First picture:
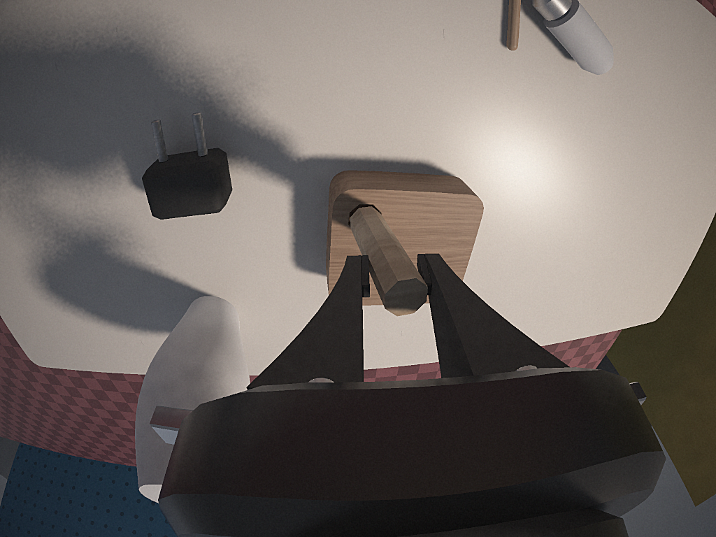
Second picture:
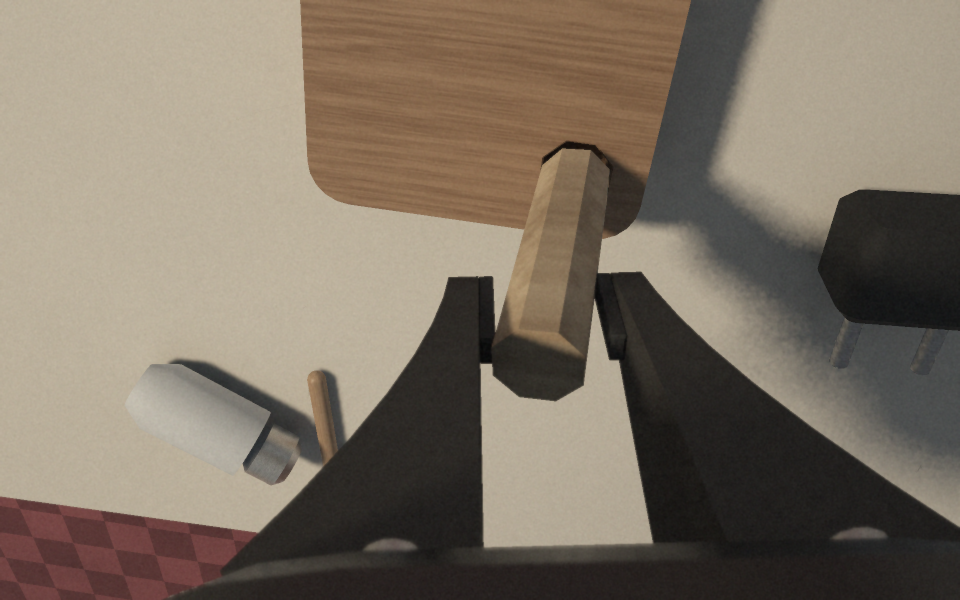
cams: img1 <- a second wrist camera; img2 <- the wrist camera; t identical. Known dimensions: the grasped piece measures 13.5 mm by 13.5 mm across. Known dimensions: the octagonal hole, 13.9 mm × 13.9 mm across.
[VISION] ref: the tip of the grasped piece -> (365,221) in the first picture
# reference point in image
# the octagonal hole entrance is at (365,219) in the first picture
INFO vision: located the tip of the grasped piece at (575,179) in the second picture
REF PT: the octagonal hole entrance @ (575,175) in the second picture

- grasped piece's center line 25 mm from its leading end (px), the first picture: (380,249)
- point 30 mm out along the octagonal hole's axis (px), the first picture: (377,258)
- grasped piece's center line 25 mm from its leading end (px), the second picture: (561,248)
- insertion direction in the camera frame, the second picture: [0.13, -0.56, 0.82]
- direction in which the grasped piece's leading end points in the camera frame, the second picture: [0.20, -0.61, 0.77]
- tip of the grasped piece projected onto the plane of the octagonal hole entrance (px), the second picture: (575,175)
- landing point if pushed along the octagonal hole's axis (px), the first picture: (365,219)
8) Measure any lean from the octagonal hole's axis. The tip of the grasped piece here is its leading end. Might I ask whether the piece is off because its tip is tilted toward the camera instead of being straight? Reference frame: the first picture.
No
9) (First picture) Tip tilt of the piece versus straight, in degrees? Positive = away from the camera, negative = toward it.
+3°
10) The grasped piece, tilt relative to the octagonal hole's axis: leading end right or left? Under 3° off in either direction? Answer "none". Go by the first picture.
left
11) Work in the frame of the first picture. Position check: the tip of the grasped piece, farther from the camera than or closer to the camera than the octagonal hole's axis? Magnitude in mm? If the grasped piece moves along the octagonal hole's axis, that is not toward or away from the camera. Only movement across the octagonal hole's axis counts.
0.1 mm farther
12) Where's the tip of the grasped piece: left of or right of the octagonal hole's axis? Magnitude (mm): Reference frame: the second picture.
0.0 mm
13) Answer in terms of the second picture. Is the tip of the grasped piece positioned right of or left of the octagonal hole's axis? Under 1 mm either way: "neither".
neither
